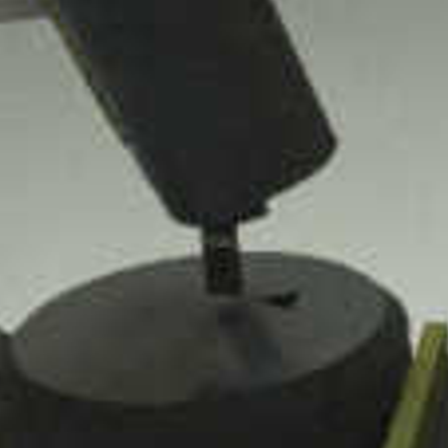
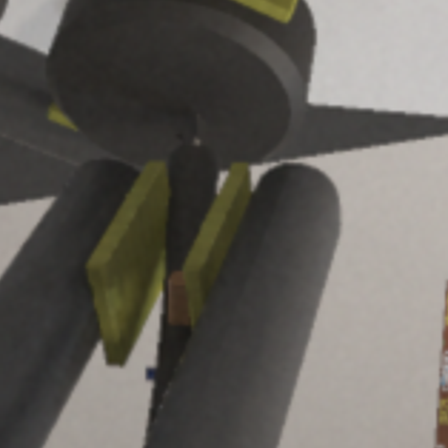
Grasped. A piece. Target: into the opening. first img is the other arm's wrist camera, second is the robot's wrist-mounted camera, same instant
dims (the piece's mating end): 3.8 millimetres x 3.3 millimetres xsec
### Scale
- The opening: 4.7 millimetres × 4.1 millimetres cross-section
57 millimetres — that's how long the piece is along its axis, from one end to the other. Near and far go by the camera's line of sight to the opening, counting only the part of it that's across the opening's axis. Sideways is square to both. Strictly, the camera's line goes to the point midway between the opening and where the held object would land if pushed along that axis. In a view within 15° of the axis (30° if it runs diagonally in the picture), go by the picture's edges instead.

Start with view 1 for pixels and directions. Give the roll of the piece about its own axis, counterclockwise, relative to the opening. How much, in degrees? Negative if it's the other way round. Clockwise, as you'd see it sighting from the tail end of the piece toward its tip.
17

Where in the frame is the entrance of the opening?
[281, 300]

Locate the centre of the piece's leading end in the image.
[231, 292]

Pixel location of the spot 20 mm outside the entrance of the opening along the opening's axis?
[260, 97]

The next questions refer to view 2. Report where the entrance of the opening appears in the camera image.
[191, 136]

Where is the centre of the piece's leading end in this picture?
[197, 122]

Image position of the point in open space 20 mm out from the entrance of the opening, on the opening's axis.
[165, 245]

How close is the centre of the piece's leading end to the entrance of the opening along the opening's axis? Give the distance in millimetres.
1.0 mm

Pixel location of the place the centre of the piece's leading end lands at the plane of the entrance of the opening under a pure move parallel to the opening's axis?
[198, 117]

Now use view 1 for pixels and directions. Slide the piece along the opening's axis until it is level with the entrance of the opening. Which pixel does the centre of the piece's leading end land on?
[232, 301]
